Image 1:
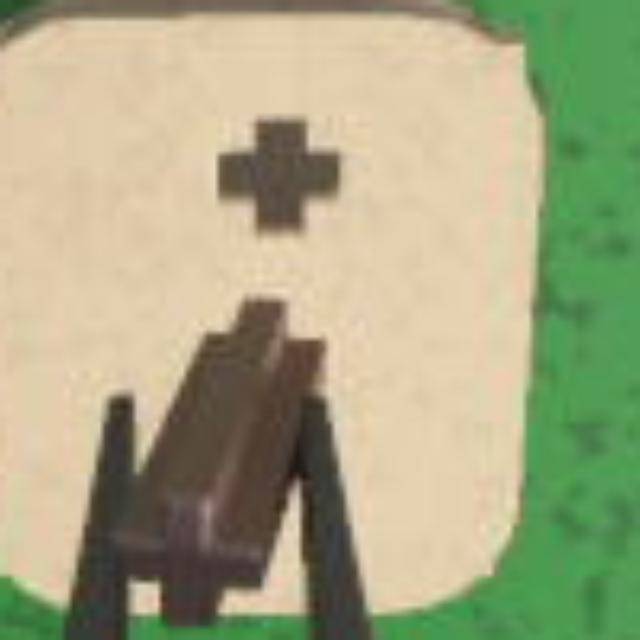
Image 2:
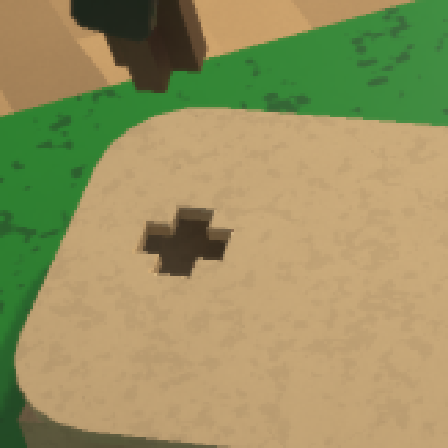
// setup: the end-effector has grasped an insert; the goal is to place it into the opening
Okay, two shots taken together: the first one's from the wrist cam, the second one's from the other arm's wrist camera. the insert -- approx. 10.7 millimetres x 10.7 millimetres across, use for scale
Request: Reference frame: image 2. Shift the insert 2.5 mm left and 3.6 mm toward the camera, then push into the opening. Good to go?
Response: Not yet. That move goes the wrong way. Swing the insert's tail end 4° right and 10° away from the camera, pivoting on its tip. Move the insert 2.5 mm left and 3.6 mm away from the camera. Then guide it straight in.
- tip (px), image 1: x=267, y=352
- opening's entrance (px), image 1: x=278, y=177
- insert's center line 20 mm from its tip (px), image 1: x=227, y=456
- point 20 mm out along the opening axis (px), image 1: x=286, y=247
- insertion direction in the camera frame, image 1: [-0.01, -0.39, 0.92]
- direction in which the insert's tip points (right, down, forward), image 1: [0.18, -0.39, 0.90]
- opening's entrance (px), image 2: x=183, y=240
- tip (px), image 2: x=163, y=60
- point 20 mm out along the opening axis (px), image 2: x=159, y=136
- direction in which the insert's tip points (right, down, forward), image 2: [0.08, 0.59, 0.80]
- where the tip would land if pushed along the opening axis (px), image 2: x=204, y=255
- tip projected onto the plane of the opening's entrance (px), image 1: x=255, y=211
